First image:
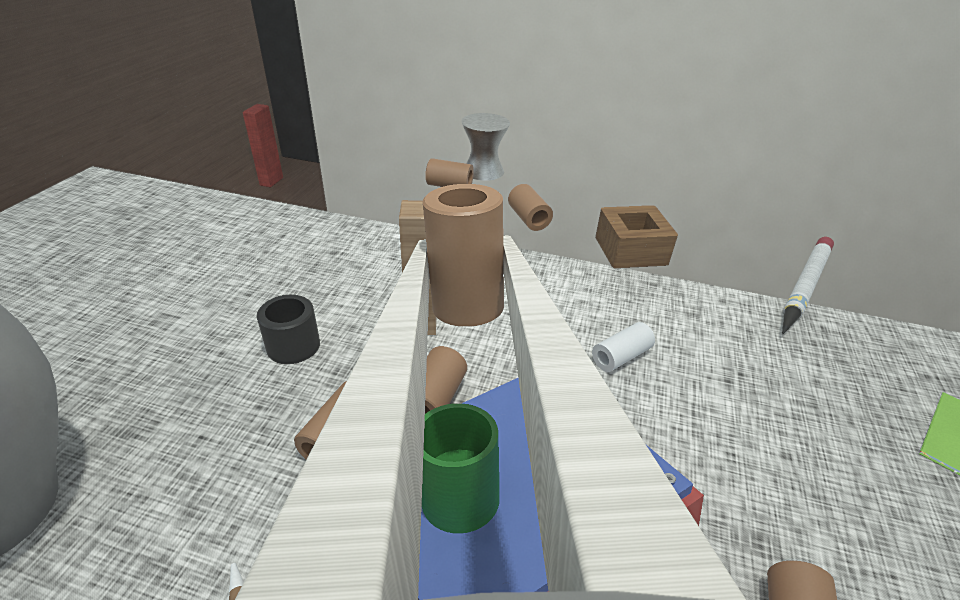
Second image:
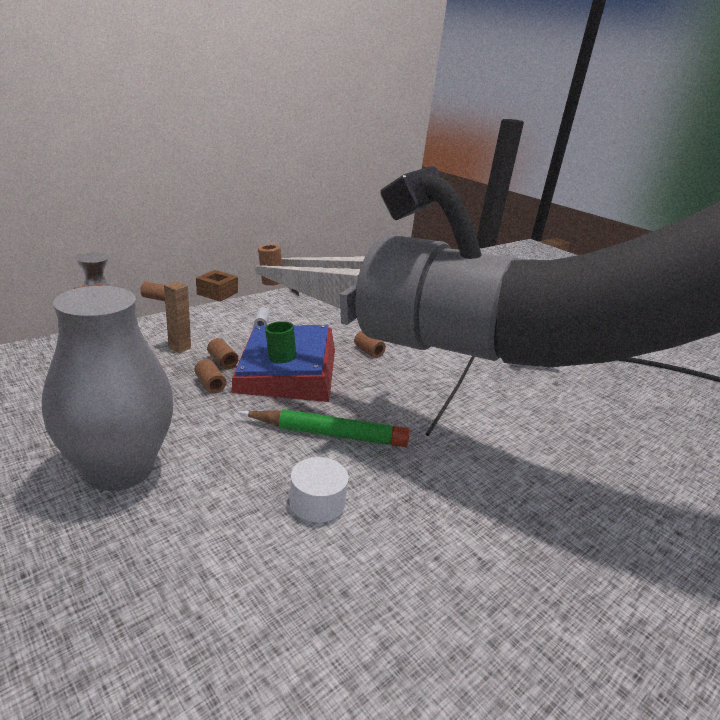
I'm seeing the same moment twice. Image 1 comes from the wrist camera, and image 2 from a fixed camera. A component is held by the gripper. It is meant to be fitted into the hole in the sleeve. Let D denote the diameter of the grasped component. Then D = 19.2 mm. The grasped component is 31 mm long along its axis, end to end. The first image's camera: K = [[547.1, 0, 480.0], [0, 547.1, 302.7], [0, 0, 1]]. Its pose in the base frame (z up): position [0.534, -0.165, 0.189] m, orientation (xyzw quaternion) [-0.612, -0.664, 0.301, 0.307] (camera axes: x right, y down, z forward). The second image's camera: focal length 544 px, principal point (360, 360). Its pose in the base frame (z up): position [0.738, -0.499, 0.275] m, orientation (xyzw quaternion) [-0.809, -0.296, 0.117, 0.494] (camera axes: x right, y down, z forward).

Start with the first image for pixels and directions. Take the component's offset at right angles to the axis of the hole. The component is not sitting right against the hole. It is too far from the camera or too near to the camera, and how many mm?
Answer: Too far from the camera, by 6 mm.
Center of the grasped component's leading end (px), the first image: (468, 306)
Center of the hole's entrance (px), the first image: (455, 433)
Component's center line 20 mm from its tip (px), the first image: (464, 238)
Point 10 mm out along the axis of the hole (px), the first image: (453, 408)
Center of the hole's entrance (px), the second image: (279, 327)
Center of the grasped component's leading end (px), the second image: (273, 281)
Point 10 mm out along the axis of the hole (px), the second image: (278, 317)
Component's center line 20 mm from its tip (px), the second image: (270, 259)
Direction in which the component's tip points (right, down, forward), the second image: [0.03, 0.87, 0.48]
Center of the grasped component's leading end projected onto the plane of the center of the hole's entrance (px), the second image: (277, 323)
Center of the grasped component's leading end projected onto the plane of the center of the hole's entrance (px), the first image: (474, 416)
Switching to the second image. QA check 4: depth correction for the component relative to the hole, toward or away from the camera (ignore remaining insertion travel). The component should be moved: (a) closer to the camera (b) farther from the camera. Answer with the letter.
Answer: a
